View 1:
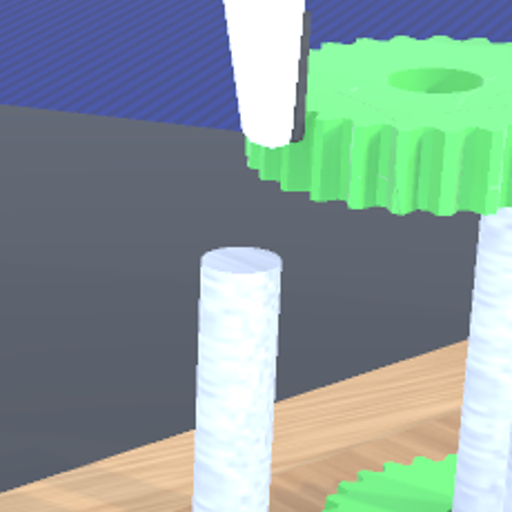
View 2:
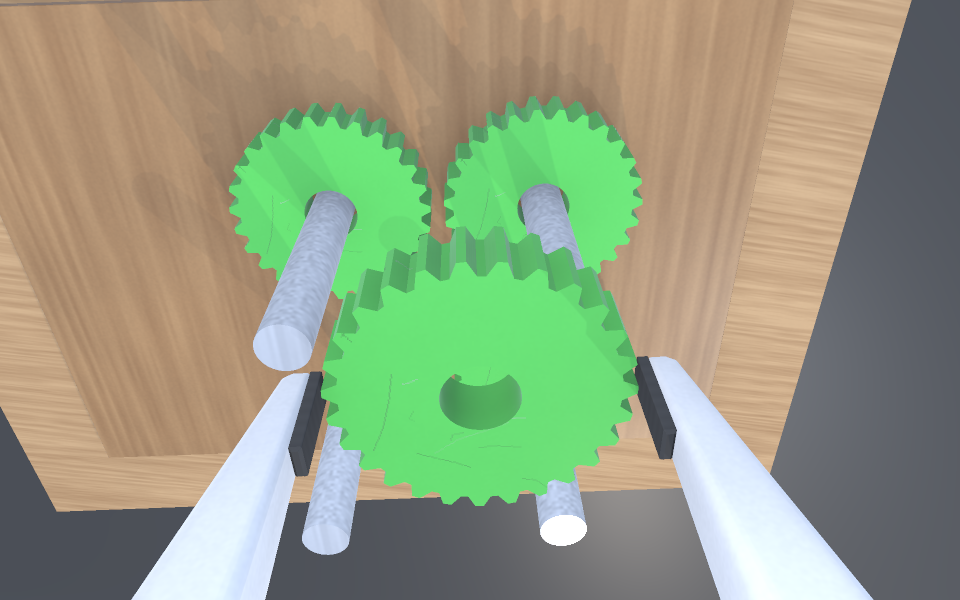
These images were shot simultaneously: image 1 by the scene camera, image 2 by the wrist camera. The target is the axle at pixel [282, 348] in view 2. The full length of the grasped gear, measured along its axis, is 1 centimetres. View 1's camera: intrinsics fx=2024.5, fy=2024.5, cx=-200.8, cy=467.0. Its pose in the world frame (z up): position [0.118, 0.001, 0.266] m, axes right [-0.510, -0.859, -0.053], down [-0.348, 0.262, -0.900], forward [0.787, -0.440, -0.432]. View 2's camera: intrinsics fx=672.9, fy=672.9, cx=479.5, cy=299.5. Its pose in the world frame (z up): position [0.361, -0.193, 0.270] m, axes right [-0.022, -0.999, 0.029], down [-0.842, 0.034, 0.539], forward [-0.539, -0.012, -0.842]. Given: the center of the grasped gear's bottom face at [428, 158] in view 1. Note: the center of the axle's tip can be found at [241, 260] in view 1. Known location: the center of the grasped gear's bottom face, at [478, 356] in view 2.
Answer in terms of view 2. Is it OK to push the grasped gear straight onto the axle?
No. Shift the grasped gear 31 mm to the left and 9 mm further from the camera. Then slide it straight on.
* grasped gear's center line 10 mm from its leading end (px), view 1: [434, 82]
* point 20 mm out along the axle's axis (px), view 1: [248, 100]
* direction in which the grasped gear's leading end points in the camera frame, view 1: [0.05, 0.90, 0.43]
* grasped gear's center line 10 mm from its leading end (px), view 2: [480, 398]
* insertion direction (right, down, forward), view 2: [-0.03, -0.54, 0.84]
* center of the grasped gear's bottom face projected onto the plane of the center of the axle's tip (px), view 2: [477, 334]
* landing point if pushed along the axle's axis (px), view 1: [424, 202]
